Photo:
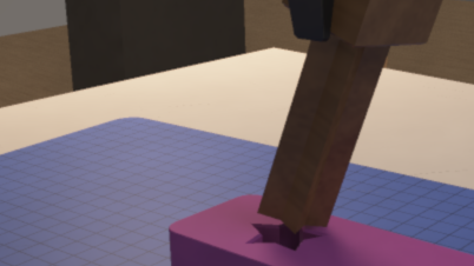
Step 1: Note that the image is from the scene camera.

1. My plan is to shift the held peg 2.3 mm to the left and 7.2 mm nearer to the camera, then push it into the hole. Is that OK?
Not yet. Swing the held peg's top 17° to the left and 8° further from the camera, pivoting on its leading end. Twist it 7° anticlockwise, as seen from its top. Then make that move, and guide it straight in.
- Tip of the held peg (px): [290, 214]
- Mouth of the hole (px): [284, 233]
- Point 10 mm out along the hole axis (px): [283, 205]
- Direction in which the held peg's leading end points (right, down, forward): [-0.24, 0.86, 0.46]
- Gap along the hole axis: 4.1 mm
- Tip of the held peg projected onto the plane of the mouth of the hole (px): [291, 225]
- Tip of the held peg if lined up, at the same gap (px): [284, 222]
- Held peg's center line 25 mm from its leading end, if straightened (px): [289, 143]
